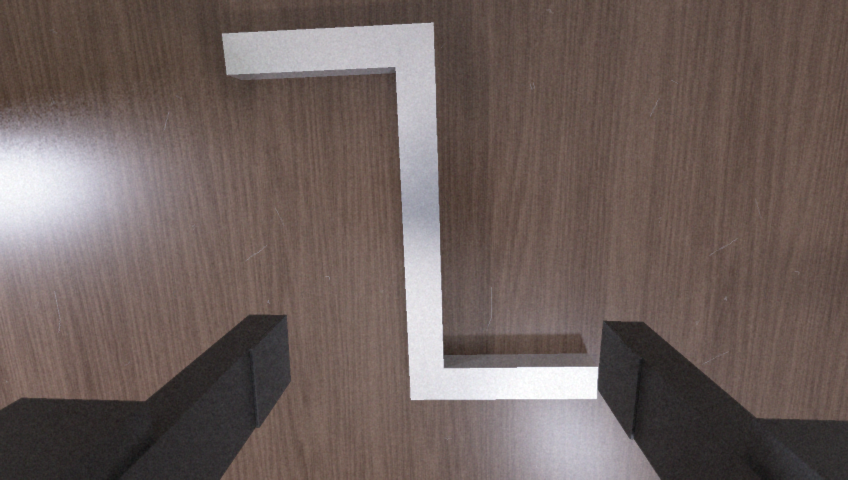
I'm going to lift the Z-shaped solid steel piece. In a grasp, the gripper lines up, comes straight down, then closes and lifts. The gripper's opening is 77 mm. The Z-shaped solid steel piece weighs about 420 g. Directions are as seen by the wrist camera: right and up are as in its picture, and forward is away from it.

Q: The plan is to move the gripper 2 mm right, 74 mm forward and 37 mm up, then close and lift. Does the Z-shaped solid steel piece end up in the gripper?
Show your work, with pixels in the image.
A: Open fingertips: (349, 215) and (533, 217)
Their height above the table: 7 mm
Way in: clear.
The fingers overlap it by 6 mm from their tips.
Width at the pads: 14 mm
Once gripped, the pads press on it head-on.
Weight: about 420 g
Center of mass: (421, 225), 4 mm horizontally from the middle of where it's gripped
The pads can hold that.
Answer: Yes.
